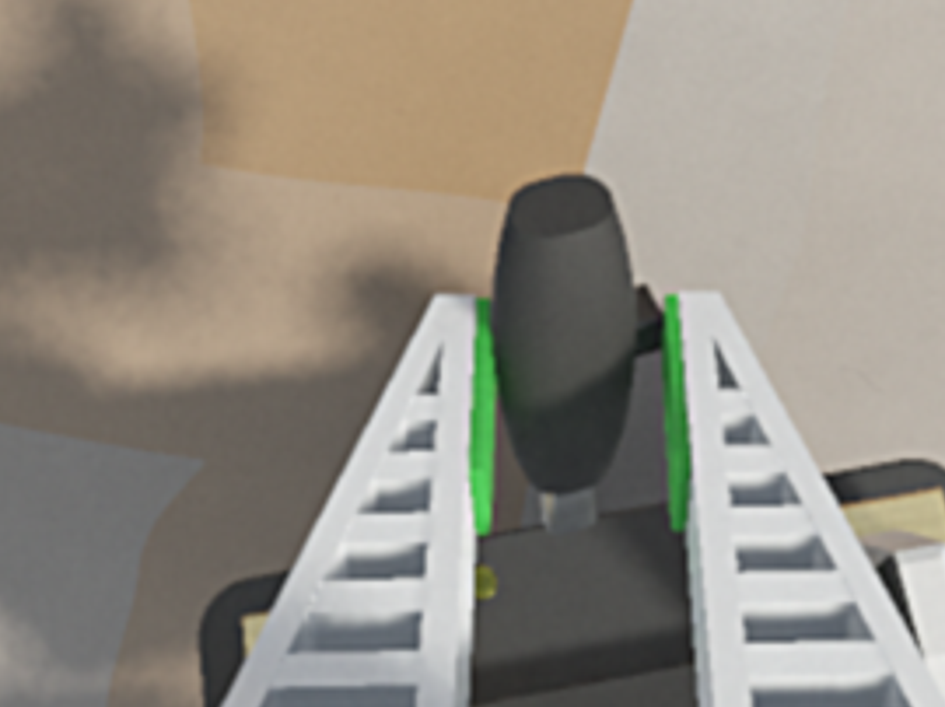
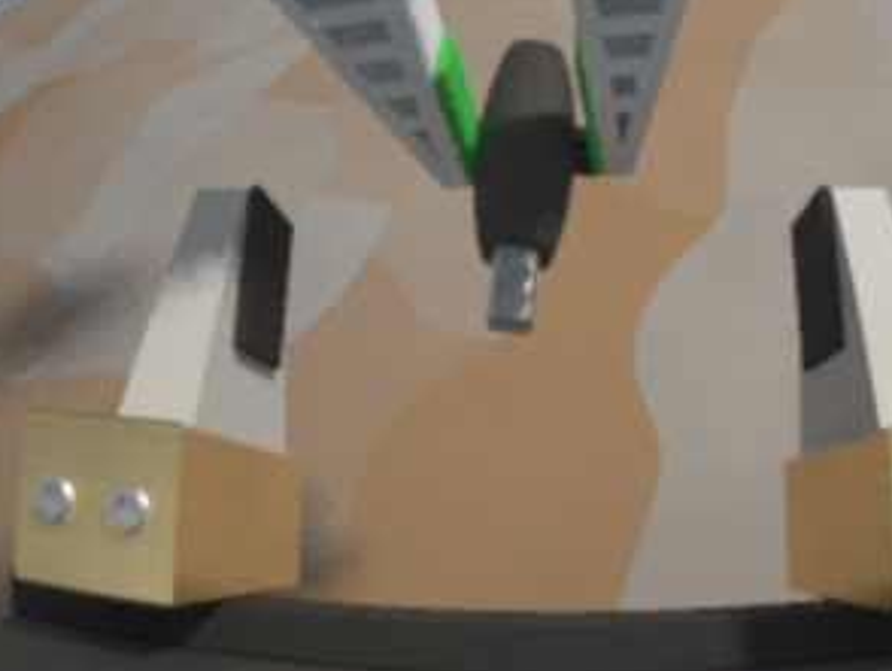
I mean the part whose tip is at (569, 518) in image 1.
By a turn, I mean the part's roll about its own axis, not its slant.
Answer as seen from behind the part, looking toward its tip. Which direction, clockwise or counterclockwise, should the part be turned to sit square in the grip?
clockwise
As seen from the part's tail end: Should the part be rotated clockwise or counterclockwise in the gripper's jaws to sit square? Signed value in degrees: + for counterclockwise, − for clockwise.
-19
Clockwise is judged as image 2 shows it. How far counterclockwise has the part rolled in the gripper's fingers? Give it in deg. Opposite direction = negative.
-19
